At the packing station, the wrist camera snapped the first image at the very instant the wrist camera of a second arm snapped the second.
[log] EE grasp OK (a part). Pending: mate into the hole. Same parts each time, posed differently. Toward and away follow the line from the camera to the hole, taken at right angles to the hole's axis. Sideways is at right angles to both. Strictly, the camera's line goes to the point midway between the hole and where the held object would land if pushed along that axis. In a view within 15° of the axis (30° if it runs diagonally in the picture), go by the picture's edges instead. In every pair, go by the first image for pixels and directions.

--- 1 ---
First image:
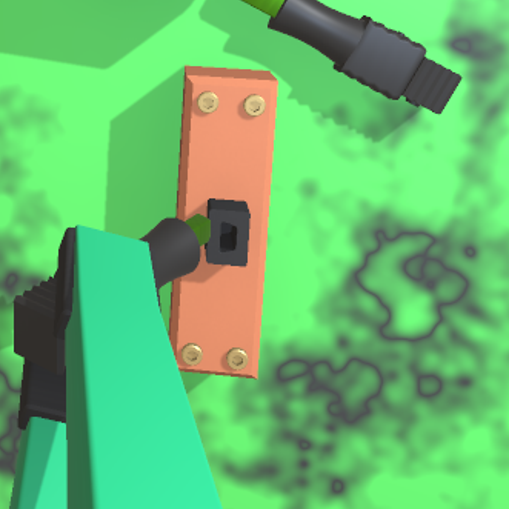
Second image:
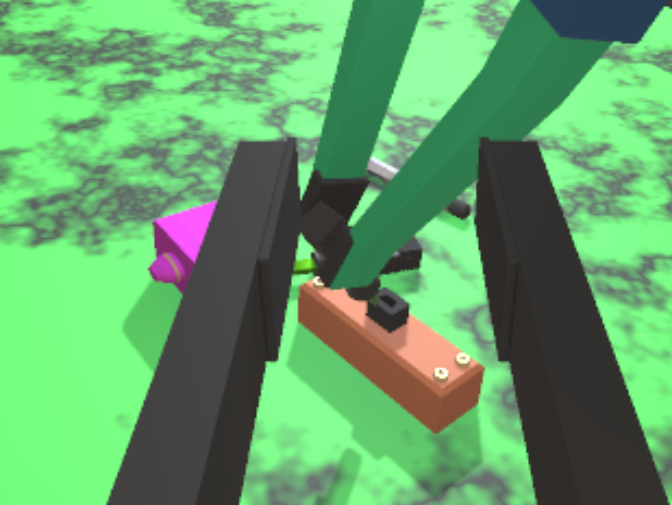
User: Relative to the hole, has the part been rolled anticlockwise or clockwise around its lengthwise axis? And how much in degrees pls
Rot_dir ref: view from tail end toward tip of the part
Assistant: 0°
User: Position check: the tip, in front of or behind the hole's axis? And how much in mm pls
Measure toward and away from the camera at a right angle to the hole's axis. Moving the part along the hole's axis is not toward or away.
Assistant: in front, 4 mm
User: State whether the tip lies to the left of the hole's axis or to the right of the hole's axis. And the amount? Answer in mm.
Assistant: left, 4 mm
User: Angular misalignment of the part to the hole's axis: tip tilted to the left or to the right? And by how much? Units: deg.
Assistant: right, 33°
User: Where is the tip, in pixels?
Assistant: (205, 227)

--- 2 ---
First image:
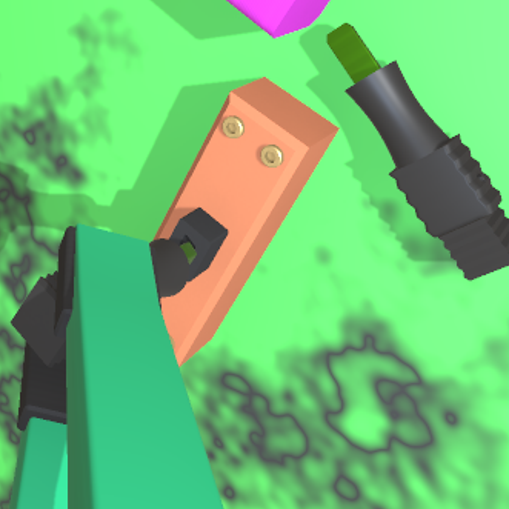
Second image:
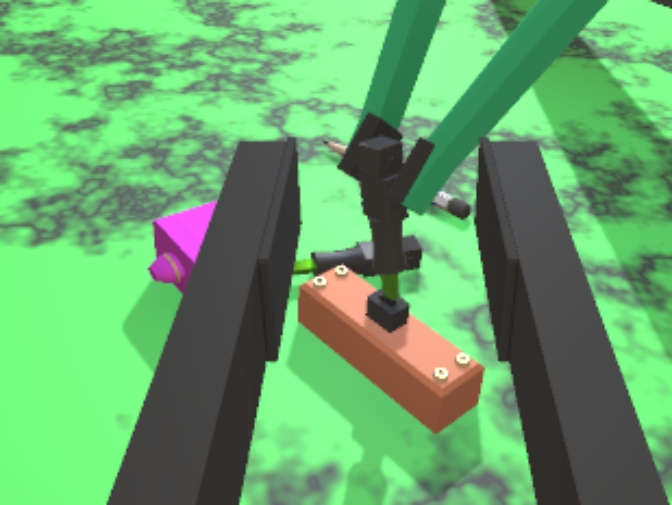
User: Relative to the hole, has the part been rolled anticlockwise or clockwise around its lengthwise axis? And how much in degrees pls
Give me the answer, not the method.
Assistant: clockwise, 3°
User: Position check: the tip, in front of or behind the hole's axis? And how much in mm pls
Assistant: in front, 1 mm
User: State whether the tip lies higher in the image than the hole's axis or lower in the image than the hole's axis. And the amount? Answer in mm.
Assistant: lower, 1 mm
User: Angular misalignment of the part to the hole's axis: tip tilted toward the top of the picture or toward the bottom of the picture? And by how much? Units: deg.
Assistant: down, 5°
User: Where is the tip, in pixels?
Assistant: (188, 256)

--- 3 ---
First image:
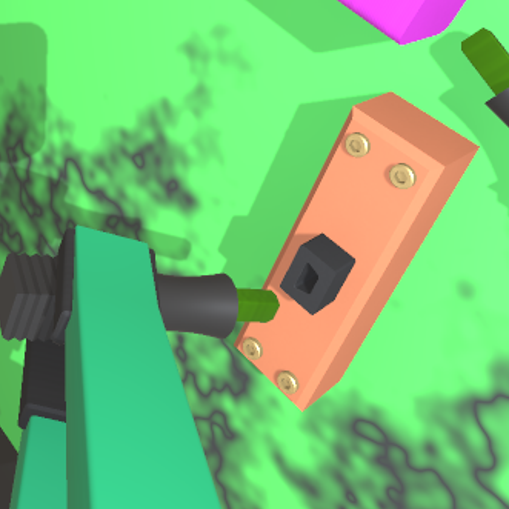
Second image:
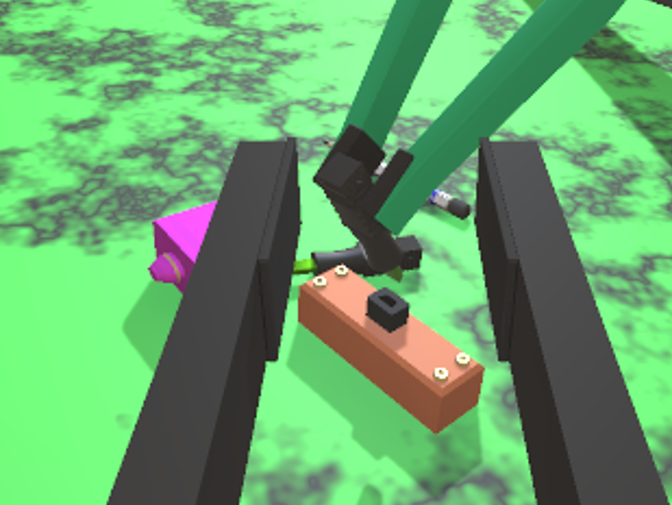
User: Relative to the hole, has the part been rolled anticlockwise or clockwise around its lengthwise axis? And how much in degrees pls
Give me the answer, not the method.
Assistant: anticlockwise, 4°
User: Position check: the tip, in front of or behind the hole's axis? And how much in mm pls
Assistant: behind, 2 mm
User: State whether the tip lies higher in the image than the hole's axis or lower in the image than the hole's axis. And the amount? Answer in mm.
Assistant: lower, 1 mm
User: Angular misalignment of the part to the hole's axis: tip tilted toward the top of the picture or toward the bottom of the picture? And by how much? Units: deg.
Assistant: down, 27°
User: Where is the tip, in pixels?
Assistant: (273, 308)

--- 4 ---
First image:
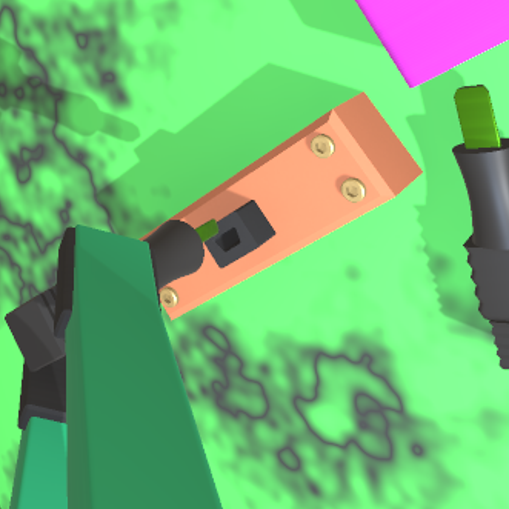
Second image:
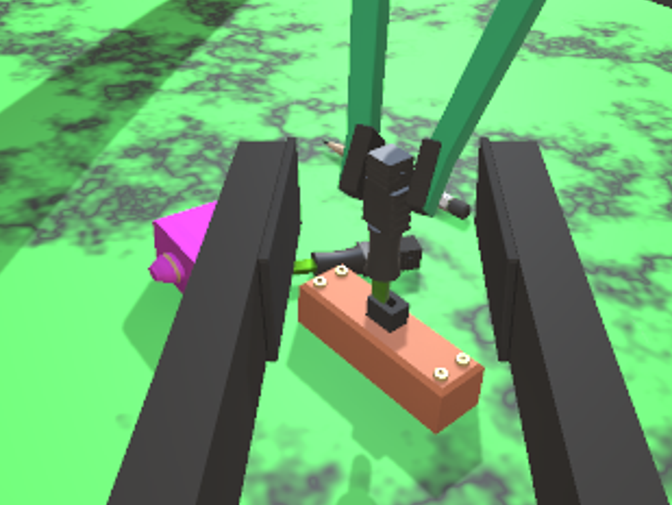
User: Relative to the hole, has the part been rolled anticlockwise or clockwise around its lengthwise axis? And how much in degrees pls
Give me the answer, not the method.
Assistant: clockwise, 2°
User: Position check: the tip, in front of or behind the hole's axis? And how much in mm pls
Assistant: 0 mm
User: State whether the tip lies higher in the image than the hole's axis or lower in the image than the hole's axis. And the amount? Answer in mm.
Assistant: higher, 4 mm
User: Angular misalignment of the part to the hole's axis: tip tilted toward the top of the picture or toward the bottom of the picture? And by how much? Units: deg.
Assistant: down, 1°
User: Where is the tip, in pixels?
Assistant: (210, 228)
